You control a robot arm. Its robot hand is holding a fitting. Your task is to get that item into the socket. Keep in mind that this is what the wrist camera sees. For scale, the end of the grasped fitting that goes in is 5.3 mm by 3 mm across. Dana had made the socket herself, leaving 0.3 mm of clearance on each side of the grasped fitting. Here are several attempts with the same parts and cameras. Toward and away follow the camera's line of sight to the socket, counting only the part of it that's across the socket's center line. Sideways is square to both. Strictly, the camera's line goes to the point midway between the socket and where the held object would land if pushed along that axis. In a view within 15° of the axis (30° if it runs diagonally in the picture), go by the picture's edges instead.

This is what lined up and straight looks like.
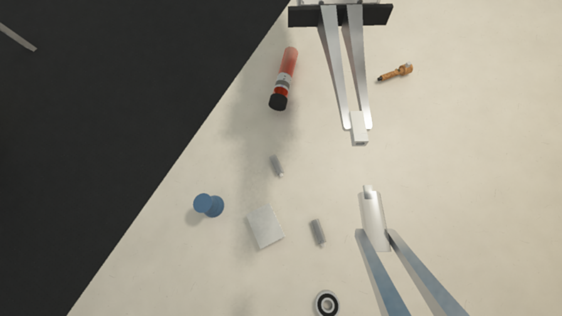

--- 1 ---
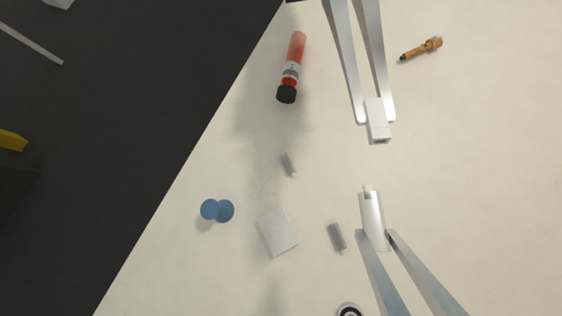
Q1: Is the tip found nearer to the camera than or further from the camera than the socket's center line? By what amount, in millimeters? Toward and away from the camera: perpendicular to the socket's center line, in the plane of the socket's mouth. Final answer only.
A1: further, 29.1 mm
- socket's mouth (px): (380,141)
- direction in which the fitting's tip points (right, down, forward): [0.01, -0.90, 0.43]

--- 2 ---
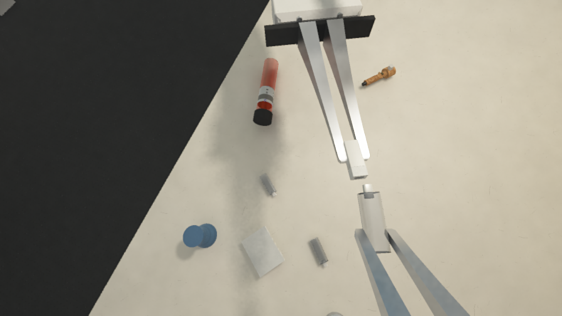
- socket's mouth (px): (359,177)
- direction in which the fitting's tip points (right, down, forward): [-0.05, -0.95, 0.30]

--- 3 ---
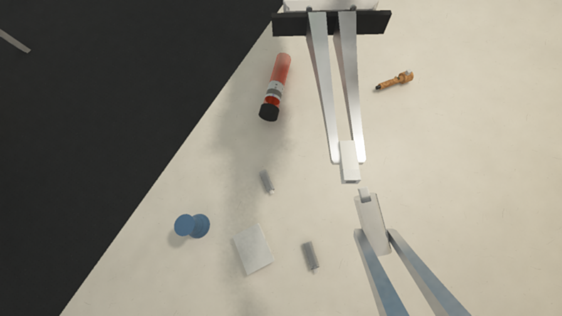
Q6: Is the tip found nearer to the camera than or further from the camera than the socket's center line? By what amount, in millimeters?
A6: further, 3.2 mm
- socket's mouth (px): (351,181)
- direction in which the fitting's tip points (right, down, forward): [-0.27, -0.96, -0.04]

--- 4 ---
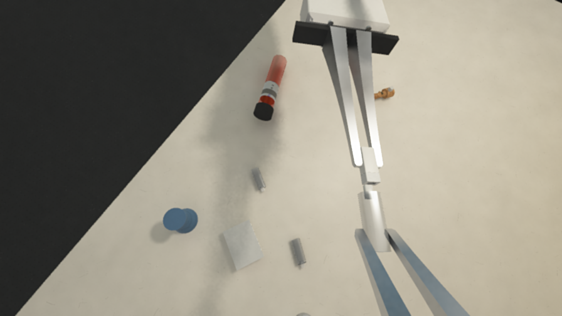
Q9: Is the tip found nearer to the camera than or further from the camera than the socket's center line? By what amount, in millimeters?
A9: nearer, 5.9 mm
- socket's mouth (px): (371,183)
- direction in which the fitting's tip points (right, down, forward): [0.01, -0.90, 0.43]

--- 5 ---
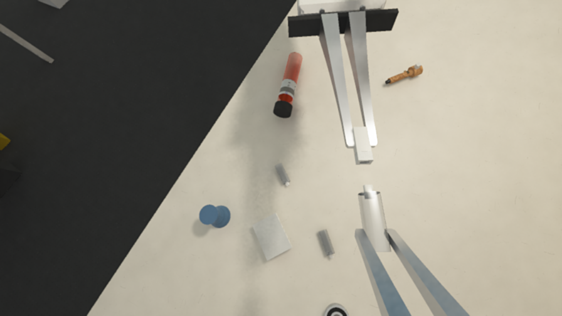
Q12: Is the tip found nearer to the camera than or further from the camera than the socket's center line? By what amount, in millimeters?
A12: further, 1.3 mm
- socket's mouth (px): (364,162)
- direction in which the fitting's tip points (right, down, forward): [0.01, -0.91, 0.41]

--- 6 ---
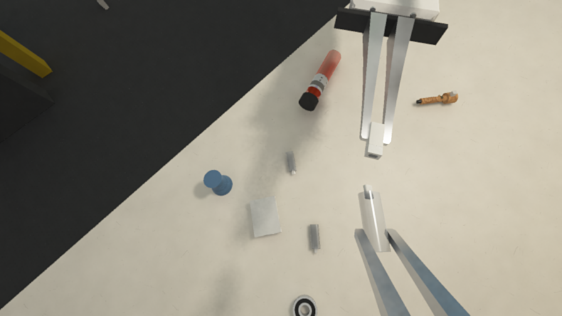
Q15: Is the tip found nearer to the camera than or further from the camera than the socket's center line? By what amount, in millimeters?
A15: nearer, 0.8 mm
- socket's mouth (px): (373,156)
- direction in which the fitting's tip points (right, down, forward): [0.01, -0.90, 0.43]

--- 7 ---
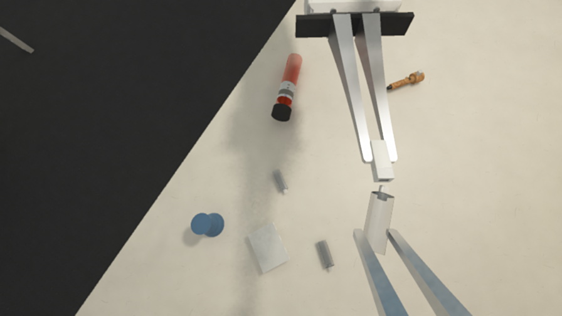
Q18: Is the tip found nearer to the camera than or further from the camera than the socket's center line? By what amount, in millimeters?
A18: further, 6.0 mm
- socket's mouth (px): (384,180)
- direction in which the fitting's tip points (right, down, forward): [0.30, -0.92, 0.26]
